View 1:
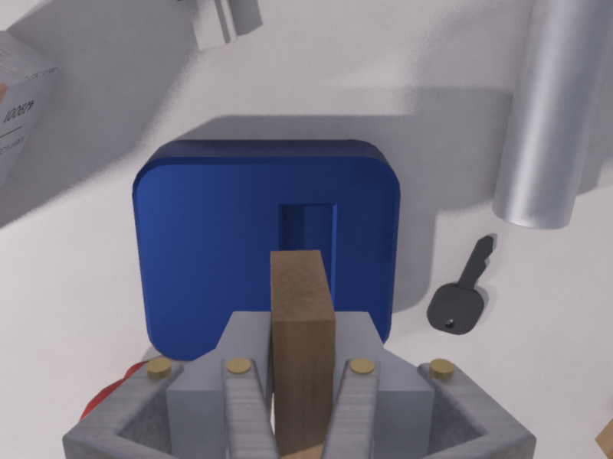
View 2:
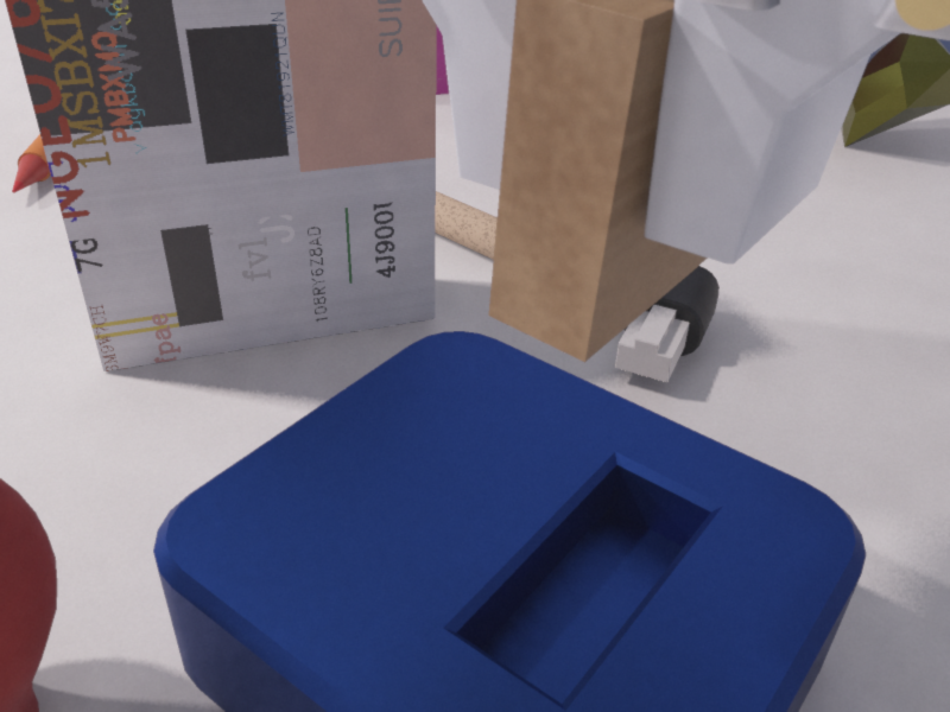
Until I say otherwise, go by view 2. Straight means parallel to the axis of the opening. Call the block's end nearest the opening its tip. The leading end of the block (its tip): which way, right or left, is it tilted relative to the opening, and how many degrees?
Left, 2°
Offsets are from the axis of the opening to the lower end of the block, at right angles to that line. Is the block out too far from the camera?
Yes
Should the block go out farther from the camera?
No
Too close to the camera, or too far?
Too far.
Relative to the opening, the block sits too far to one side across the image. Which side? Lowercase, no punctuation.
left
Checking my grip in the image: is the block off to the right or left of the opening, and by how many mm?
Left, 1.9 mm
